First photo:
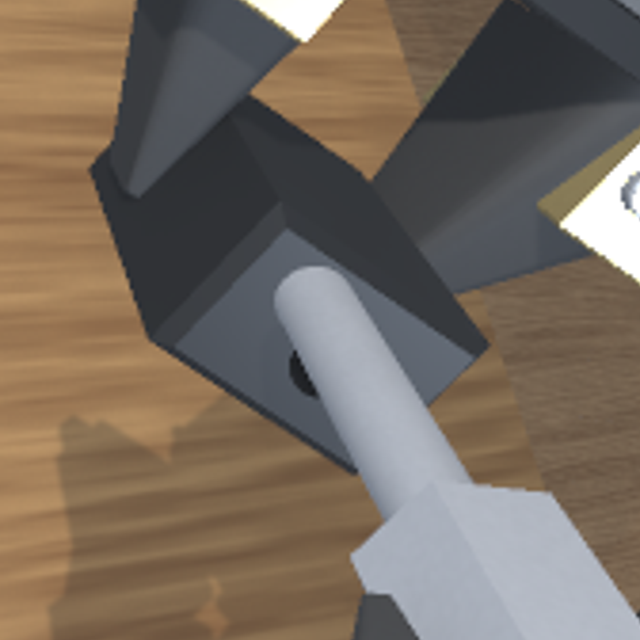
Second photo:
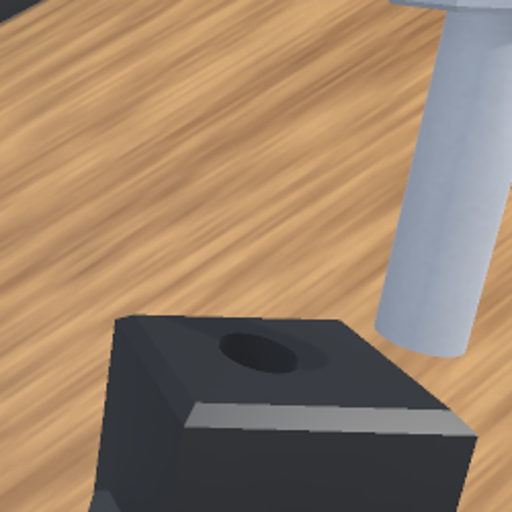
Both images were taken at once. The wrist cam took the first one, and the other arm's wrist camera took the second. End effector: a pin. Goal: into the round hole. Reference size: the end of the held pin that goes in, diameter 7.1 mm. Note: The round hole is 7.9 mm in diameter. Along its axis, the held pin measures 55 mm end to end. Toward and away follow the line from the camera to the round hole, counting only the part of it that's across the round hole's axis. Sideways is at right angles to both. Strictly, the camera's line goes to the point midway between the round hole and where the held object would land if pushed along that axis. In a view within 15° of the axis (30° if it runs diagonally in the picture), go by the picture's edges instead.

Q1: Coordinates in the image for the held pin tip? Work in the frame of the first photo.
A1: (313, 299)
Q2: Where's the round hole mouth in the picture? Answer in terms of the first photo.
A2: (329, 365)
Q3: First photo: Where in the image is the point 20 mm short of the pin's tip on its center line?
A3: (398, 448)
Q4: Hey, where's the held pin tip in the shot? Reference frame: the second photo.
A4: (418, 336)
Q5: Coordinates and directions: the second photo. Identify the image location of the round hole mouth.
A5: (257, 352)
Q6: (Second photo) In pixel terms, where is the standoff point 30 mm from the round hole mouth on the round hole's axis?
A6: (307, 82)
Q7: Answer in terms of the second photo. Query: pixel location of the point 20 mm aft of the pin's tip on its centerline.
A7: (468, 139)
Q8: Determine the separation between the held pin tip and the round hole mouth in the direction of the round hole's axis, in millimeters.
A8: 6.4
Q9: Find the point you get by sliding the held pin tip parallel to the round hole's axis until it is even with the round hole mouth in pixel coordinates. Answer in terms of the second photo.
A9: (404, 393)
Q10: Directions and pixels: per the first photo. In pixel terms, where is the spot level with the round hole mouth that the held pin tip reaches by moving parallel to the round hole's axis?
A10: (291, 261)
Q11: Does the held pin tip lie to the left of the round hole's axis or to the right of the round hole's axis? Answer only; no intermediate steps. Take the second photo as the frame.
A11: Right
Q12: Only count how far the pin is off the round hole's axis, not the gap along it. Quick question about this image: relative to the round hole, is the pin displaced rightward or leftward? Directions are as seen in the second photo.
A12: It's displaced rightward.
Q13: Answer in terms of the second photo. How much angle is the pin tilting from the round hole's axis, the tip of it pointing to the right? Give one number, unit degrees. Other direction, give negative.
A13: 0
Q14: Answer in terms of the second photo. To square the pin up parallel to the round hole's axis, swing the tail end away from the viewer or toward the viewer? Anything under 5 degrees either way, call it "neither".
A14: neither
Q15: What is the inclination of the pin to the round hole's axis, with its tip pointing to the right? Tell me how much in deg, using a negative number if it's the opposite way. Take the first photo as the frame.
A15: 0
